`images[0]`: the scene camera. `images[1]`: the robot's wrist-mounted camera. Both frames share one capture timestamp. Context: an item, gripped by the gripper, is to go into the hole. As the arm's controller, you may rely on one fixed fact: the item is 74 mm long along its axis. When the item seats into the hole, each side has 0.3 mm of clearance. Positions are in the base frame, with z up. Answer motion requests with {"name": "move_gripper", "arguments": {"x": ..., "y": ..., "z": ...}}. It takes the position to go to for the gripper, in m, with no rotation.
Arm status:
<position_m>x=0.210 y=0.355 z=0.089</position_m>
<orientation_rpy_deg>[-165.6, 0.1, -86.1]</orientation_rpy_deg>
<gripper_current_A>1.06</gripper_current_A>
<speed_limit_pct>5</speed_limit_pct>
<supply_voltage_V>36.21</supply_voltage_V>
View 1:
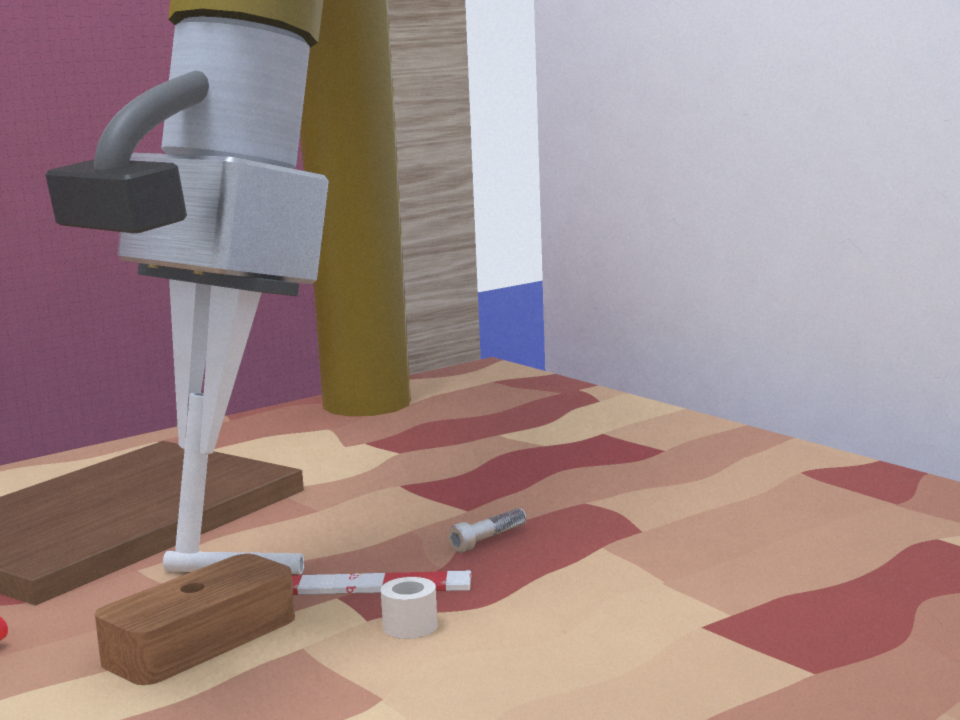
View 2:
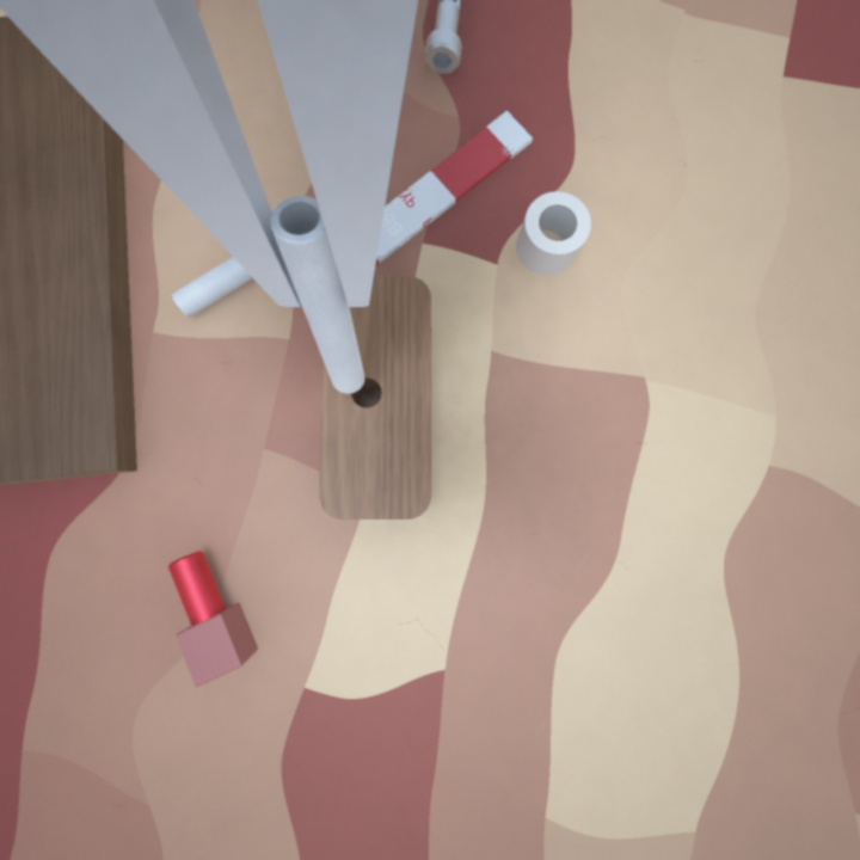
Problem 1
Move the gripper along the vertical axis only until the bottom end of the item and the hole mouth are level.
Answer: {"name": "move_gripper", "arguments": {"x": 0.210, "y": 0.355, "z": 0.072}}

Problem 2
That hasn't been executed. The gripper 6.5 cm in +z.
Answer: {"name": "move_gripper", "arguments": {"x": 0.210, "y": 0.355, "z": 0.154}}
